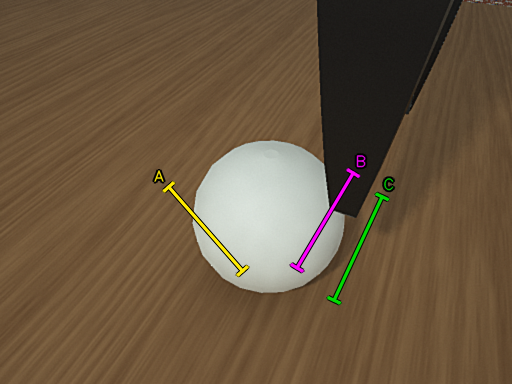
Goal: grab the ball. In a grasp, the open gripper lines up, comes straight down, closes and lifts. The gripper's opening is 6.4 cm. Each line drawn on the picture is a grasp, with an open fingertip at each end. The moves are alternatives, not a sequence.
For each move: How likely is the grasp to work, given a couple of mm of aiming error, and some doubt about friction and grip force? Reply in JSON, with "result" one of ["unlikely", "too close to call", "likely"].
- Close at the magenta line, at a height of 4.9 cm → {"result": "unlikely"}
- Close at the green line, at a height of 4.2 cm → {"result": "unlikely"}
